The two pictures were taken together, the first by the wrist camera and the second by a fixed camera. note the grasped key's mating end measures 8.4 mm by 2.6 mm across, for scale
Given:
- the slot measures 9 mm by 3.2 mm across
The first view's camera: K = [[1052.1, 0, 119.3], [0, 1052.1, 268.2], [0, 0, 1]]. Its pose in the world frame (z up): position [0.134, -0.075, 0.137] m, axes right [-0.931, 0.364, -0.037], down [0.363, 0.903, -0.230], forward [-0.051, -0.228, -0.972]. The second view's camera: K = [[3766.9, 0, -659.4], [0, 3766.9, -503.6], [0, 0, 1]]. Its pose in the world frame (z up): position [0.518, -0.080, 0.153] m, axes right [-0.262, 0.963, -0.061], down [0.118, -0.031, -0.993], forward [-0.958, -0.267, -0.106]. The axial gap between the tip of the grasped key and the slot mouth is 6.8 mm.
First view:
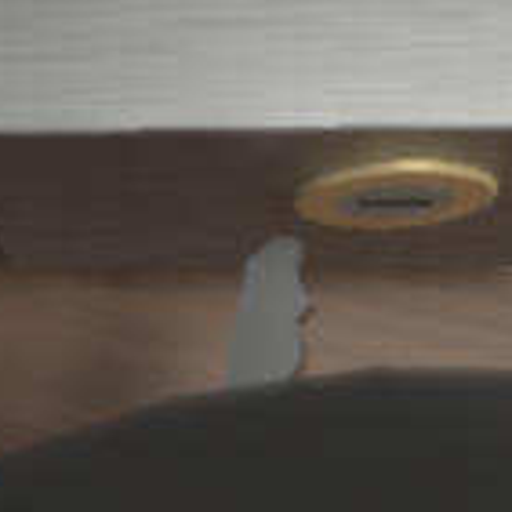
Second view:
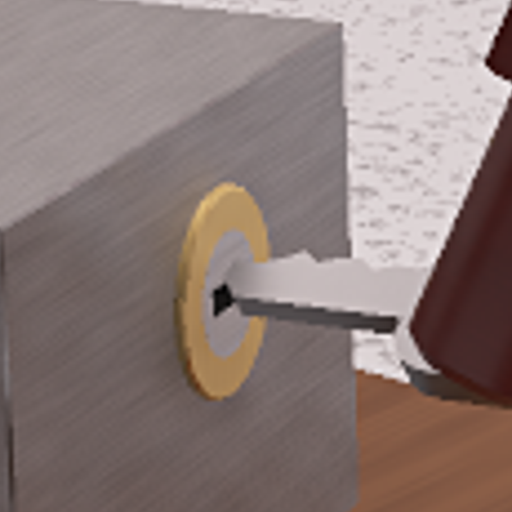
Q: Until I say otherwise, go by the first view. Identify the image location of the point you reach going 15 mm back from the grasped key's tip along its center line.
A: (268, 367)
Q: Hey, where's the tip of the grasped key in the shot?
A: (289, 242)
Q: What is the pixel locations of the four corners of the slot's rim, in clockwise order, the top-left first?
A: (358, 199), (434, 198), (427, 206), (354, 206)
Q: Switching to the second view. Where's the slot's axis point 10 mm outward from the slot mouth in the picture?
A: (313, 306)
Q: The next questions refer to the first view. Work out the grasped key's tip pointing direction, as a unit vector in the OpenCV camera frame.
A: [0.21, -0.93, 0.31]
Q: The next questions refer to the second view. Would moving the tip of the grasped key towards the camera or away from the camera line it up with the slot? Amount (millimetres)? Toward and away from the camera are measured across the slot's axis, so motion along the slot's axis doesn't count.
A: Away, 15.3 mm
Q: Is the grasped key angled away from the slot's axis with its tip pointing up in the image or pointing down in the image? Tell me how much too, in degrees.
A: Down, 1°
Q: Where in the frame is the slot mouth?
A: (228, 293)
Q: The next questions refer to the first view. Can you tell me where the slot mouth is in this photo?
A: (393, 202)
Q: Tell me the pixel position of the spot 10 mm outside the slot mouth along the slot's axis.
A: (398, 282)
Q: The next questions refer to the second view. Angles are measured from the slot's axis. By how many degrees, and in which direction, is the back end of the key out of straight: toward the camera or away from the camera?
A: 13°, toward the camera
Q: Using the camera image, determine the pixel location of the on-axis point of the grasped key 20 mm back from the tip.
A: (391, 297)
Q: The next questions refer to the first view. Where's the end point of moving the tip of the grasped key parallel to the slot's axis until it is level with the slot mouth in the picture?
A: (287, 186)
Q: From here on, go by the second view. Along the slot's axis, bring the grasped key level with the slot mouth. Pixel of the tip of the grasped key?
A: (175, 268)
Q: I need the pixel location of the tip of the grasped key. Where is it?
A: (233, 277)
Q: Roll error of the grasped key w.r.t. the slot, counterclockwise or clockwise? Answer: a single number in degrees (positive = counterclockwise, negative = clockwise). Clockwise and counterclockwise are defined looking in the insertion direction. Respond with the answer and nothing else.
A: 24
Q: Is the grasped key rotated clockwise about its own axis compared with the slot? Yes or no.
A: No
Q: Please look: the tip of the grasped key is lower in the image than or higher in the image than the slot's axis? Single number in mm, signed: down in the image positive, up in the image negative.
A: -1.8
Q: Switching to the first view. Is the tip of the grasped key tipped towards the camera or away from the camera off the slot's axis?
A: Away
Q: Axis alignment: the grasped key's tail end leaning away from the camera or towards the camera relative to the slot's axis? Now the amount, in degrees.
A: Towards, 7°
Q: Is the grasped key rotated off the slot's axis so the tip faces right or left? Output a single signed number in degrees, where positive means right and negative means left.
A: 10
